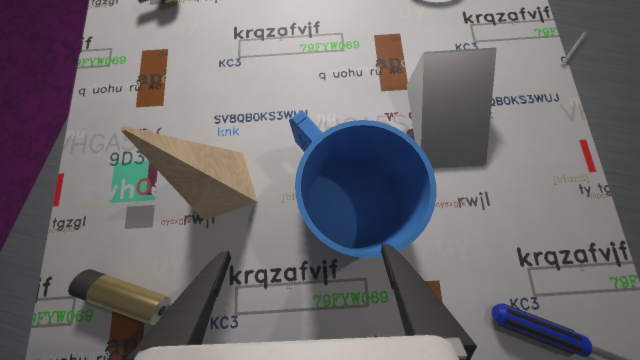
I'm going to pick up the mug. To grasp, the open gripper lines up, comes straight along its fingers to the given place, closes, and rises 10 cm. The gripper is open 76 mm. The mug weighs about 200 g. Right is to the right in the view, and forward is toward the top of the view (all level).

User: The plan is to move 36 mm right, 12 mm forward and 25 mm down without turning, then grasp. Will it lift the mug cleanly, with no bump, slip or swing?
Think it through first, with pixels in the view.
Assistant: Open fingertips: (306, 231) and (431, 225)
Their height above the table: 67 mm
Way in: clear.
The fingers overlap it by 14 mm from their tips.
They meet a corner or a slope.
That's too steep for friction to hold.
Answer: No

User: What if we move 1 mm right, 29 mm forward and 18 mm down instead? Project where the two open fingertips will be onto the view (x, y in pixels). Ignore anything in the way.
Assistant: (245, 202) and (373, 196)

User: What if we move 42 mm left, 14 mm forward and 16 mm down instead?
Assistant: (169, 227) and (301, 221)

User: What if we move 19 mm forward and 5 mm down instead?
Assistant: (236, 216) and (377, 210)

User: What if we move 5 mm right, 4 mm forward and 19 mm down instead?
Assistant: (251, 245) and (382, 239)
